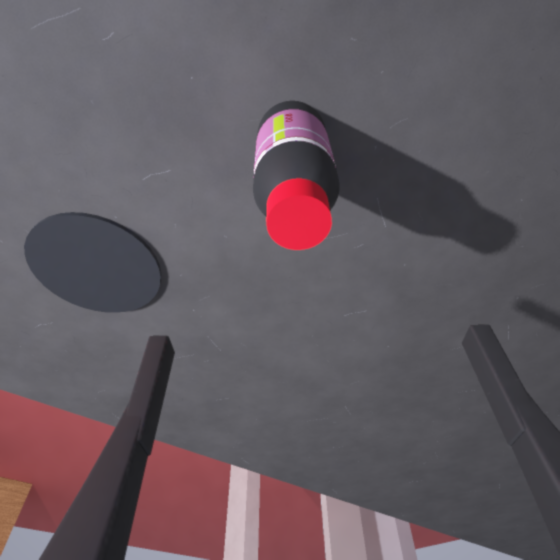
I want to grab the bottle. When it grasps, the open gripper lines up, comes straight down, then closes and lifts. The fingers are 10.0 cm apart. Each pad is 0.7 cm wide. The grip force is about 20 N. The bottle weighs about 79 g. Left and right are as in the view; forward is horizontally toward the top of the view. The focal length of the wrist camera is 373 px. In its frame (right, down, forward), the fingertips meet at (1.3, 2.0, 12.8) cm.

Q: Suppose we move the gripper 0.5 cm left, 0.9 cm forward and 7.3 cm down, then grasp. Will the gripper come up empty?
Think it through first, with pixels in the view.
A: Open fingertips: (187, 207) and (401, 199)
Their height above the table: 7.6 cm
Way in: clear.
The fingers overlap it by 1.9 cm from their tips.
Width at the pads: 3.0 cm
Once gripped, the pads press on it about 30° from head-on.
Weight: about 79 g
Center of mass: (294, 167), 0.1 cm horizontally from the middle of where it's gripped
The pads can hold that.
Answer: No
